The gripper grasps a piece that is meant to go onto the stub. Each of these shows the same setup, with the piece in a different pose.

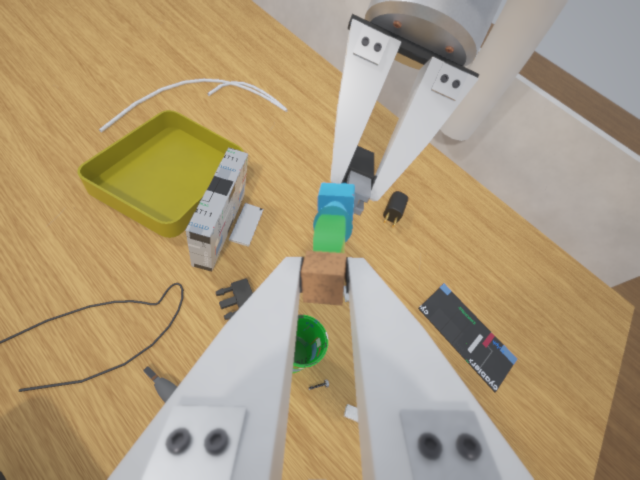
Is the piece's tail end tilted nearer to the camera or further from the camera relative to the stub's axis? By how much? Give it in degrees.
Further, 3.0°
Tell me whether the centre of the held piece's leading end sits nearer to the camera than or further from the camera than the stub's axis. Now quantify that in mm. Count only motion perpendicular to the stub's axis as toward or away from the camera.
Nearer, 1.9 mm
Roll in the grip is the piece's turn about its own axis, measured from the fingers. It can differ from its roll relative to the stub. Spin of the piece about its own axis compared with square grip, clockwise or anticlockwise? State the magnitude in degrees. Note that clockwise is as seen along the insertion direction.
Anticlockwise, 0.5°
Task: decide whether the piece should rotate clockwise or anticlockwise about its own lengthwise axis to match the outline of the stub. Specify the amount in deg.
Clockwise, 21.2°
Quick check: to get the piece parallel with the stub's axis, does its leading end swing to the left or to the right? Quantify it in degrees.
Right, 0.9°
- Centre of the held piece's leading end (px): [337, 198]
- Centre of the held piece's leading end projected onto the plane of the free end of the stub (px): [337, 197]
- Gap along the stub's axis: 0.8 mm

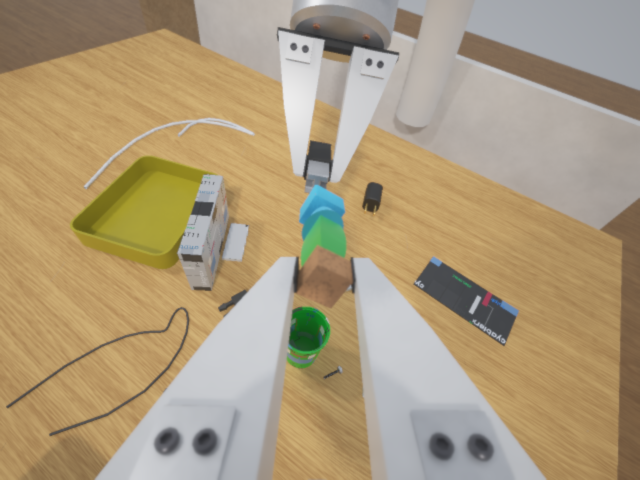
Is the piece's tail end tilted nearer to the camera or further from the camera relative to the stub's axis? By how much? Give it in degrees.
Further, 1.5°
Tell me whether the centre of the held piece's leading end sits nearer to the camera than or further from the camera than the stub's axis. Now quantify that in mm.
Further, 3.2 mm
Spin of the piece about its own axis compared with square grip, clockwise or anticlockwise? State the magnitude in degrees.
Clockwise, 30.7°
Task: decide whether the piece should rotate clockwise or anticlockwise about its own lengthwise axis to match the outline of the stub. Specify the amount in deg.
Anticlockwise, 20.6°
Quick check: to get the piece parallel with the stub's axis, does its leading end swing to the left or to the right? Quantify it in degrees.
Right, 1.8°
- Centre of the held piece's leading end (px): [321, 204]
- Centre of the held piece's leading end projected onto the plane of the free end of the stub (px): [322, 189]
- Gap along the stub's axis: 25.2 mm
